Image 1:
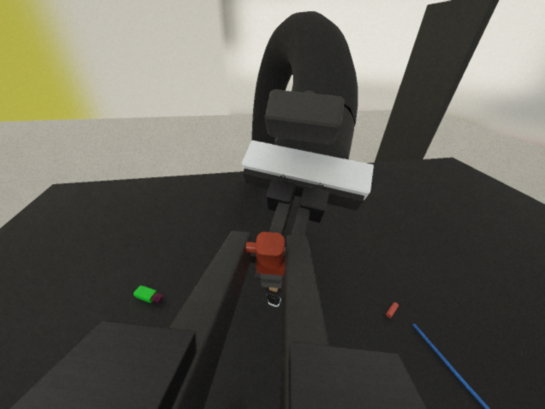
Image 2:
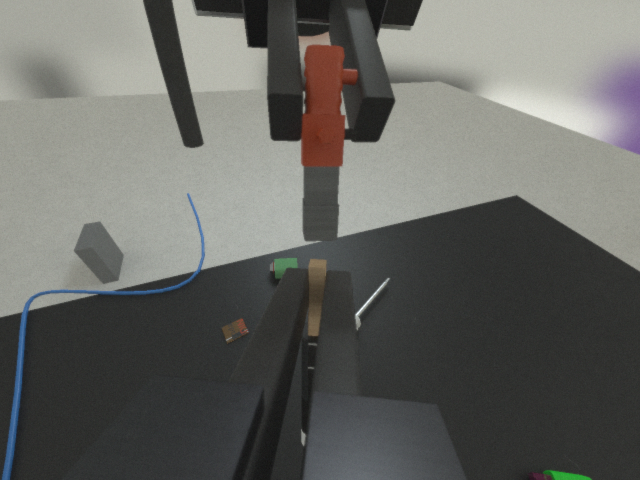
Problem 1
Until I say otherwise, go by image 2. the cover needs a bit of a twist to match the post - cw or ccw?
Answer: cw
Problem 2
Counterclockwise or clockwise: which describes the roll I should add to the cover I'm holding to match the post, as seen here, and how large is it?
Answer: Clockwise, 12.4°.
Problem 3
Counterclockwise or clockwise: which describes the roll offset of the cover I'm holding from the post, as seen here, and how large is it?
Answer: Counterclockwise, 12.4°.
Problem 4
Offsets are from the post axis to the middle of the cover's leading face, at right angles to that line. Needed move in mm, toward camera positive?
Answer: 3 mm
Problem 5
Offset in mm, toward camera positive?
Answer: -3 mm
